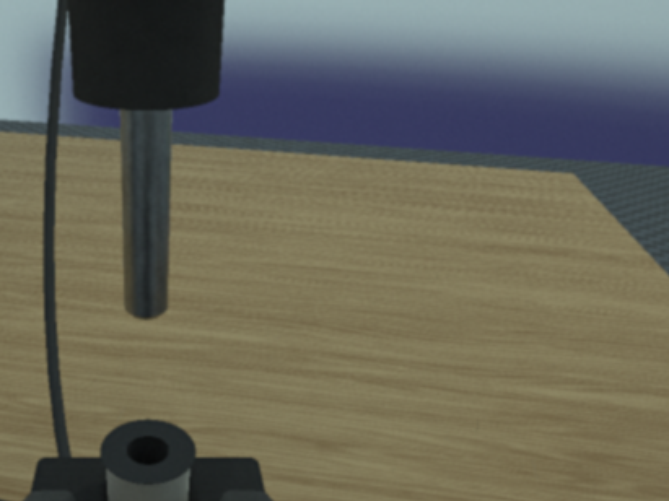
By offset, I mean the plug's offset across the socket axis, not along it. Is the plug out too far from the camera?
No

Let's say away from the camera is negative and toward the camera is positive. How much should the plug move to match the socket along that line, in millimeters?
-1 mm

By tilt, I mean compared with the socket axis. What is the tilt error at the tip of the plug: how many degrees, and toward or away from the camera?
5° toward the camera

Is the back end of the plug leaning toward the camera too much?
No

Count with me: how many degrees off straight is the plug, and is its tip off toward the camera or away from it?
5 degrees, toward the camera.
